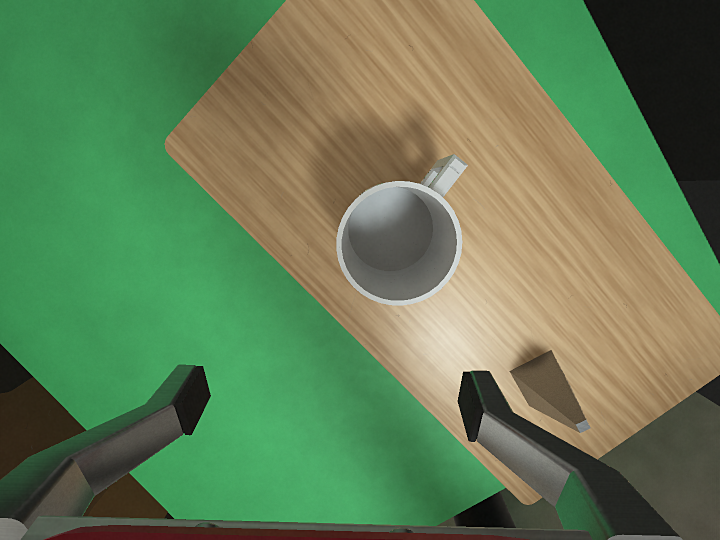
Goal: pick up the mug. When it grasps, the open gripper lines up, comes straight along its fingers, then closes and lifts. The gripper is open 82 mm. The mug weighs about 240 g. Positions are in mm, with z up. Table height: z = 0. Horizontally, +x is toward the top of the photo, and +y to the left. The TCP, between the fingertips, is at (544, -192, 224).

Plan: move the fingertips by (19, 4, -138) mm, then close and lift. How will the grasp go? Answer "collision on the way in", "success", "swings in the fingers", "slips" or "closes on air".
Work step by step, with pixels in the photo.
Open fingertips: (286, 249) and (405, 251)
Their height above the table: 86 mm
Way in: clear.
The fingers overlap it by 9 mm from their tips.
Width at the pads: 5 mm
Once gripped, the pads press on it head-on.
Weight: about 240 g
Center of mass: (397, 229)
The pads can hold that.
Answer: success
